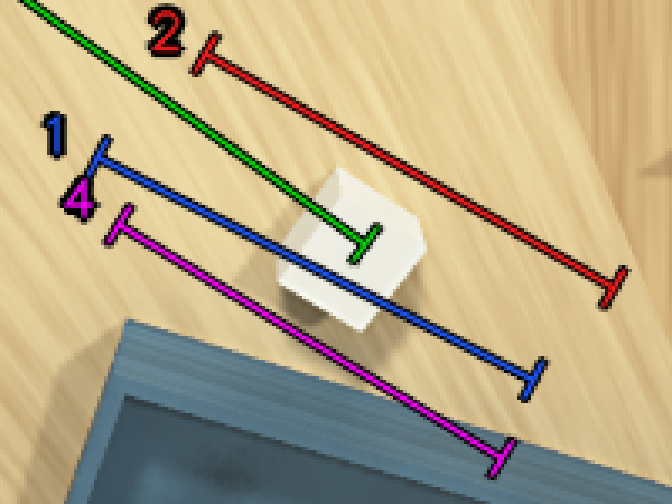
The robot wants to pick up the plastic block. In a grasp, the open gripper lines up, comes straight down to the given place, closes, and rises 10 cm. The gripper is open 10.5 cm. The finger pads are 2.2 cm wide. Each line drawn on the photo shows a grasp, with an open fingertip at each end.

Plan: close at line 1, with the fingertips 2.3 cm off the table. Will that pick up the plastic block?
No
